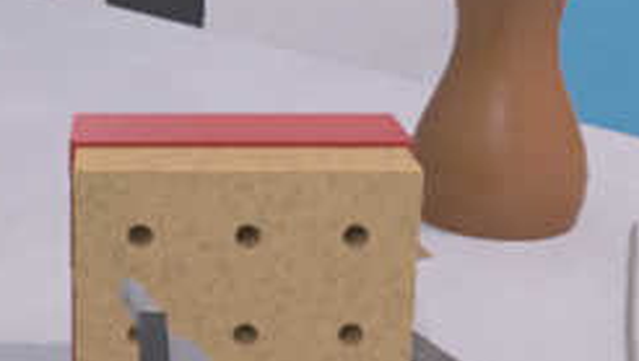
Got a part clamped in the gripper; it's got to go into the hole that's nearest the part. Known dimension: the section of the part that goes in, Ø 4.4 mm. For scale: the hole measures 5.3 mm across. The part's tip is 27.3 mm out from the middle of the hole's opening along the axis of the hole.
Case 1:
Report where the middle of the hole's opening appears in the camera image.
[140, 236]
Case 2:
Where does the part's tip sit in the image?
[125, 278]
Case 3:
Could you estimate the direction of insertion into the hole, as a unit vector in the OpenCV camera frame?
[0.00, -0.26, 0.96]
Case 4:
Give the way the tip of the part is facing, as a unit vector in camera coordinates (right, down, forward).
[-0.21, -0.23, 0.95]
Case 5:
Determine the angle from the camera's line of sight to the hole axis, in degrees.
21.5
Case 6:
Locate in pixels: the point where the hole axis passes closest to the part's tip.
[141, 293]
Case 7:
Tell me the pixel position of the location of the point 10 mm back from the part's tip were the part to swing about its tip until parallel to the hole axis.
[125, 302]
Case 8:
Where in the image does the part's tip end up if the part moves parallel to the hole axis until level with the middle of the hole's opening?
[126, 223]
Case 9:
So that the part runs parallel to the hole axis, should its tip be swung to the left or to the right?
right
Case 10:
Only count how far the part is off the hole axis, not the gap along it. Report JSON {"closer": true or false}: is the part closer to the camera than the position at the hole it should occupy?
{"closer": true}
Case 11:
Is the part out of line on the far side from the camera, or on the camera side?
On the camera side, 2.8 mm.
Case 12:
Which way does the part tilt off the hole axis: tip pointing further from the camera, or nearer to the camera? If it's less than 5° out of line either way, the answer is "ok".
ok
